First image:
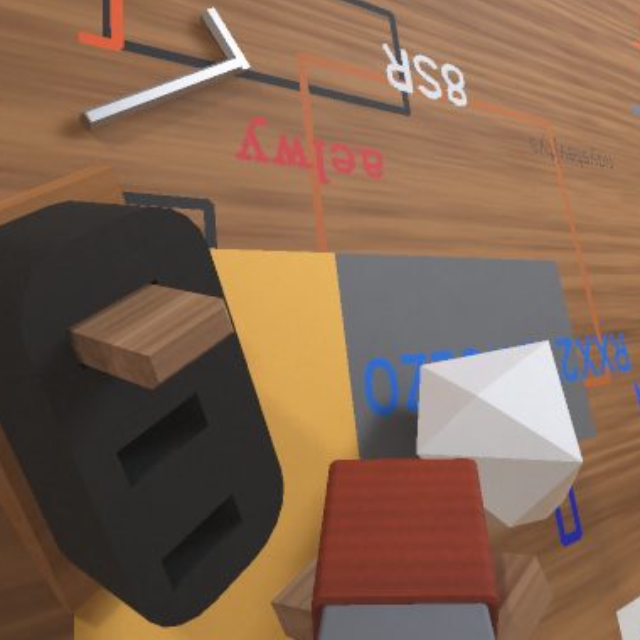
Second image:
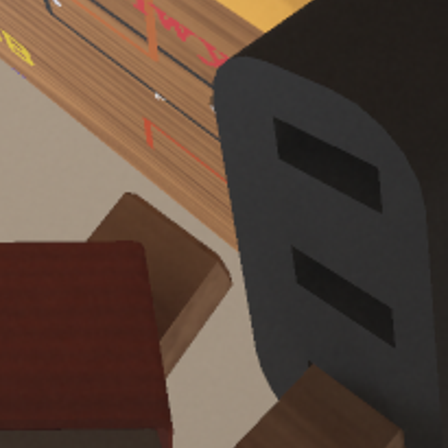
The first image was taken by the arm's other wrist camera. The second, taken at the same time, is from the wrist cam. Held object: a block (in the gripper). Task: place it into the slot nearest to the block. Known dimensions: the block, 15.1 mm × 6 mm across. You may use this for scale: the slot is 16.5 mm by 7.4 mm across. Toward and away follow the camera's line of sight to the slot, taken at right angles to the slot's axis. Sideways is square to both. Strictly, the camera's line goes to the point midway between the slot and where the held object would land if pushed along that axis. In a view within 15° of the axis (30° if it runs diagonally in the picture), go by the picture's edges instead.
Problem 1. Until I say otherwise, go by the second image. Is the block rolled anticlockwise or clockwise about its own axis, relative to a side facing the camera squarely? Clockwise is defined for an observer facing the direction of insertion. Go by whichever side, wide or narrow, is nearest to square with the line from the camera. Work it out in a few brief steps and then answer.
Across its leading end, its midline runs from (142, 202) to (224, 263)
Square to the camera, that would run from (137, 192) to (226, 271)
So it's rolled about 30° anticlockwise
Answer: Anticlockwise

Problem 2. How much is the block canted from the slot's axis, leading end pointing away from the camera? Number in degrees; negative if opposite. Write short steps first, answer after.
If it were straight, the block would be seen about 64° from end-on
It's seen about 81° from end-on
Its tail end leans 81 - 64 = 17° further from the camera, so its leading end points nearer to the camera
Answer: -17

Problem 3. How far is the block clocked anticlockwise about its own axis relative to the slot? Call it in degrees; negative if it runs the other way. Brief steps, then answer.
Across its leading end, its midline runs from (142, 202) to (224, 263)
Matched to the slot, that would run from (144, 204) to (222, 260)
So it's rolled about 6° clockwise
Answer: -6

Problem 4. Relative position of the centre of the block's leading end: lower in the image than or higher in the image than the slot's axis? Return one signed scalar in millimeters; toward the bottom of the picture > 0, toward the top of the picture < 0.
-4.7
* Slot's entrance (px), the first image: (204, 540)
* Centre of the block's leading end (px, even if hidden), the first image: (308, 584)
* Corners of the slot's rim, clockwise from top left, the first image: (161, 560), (232, 493), (243, 522), (174, 592)
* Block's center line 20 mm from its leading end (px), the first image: (386, 597)
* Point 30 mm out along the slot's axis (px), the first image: (320, 607)
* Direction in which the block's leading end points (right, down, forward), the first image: [-0.68, 0.32, 0.66]
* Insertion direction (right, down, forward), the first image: [-0.80, -0.01, 0.60]
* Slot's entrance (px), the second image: (325, 162)
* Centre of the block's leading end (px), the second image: (181, 231)
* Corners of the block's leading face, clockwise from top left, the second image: (136, 193), (218, 254), (229, 271), (147, 210)
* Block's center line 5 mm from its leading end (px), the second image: (155, 265)
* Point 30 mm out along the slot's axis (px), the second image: (163, 302)
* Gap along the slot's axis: 22.8 mm
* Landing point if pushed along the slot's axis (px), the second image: (300, 133)
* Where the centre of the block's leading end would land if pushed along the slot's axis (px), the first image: (224, 537)

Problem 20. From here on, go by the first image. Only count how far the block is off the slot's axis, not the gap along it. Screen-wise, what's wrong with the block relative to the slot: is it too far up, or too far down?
It's too far up on the screen.
